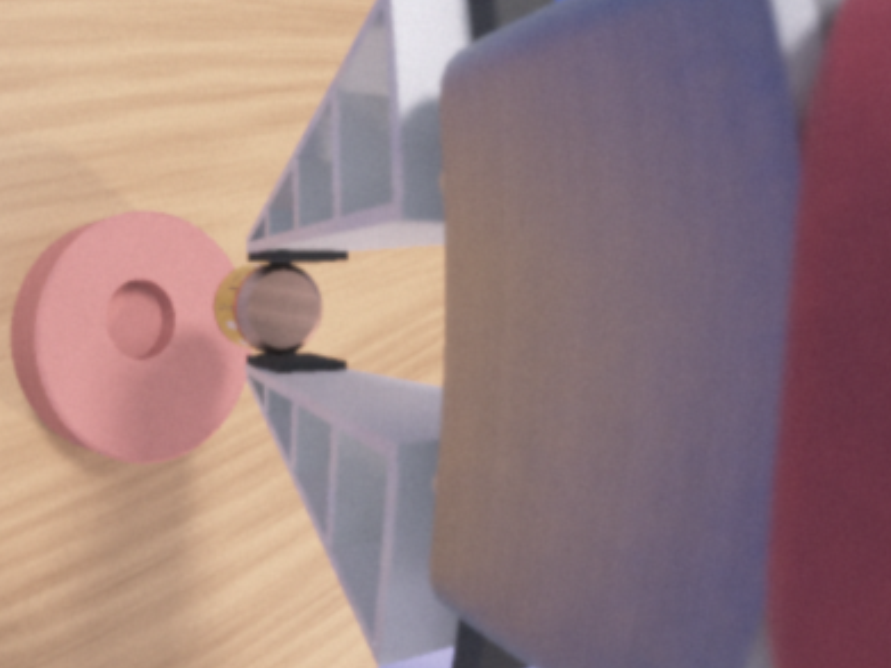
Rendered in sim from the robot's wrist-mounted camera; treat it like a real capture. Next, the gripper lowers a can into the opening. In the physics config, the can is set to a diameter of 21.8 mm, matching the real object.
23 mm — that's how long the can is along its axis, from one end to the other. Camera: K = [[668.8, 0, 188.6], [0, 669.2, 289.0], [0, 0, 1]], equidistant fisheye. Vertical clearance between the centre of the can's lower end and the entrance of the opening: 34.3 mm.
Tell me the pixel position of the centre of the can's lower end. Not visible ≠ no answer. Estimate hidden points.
[250, 306]

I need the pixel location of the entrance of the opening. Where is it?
[141, 319]

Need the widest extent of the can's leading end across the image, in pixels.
67

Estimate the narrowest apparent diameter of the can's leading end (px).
63

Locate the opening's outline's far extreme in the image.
[175, 317]

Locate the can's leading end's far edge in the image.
[282, 305]

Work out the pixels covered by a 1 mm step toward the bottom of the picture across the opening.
3.4

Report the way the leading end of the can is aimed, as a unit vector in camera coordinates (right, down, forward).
[-0.24, -0.01, 0.97]

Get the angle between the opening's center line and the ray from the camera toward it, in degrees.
30

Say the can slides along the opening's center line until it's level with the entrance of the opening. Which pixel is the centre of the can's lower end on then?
[178, 309]

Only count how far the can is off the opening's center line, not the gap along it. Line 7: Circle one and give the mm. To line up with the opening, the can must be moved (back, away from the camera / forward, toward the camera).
Forward, toward the camera, 13 mm

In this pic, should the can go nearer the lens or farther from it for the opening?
Nearer

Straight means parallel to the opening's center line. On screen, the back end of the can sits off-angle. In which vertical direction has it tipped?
Down

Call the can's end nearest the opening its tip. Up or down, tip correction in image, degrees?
Down 3°

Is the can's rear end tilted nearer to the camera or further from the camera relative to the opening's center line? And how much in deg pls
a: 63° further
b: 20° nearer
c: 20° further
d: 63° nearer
b

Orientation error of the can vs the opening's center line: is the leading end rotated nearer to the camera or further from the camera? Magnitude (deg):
20° further

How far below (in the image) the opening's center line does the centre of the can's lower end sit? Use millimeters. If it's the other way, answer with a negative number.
-2

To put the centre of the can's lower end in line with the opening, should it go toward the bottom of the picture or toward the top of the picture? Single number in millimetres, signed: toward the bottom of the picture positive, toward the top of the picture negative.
2

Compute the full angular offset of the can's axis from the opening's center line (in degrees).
21
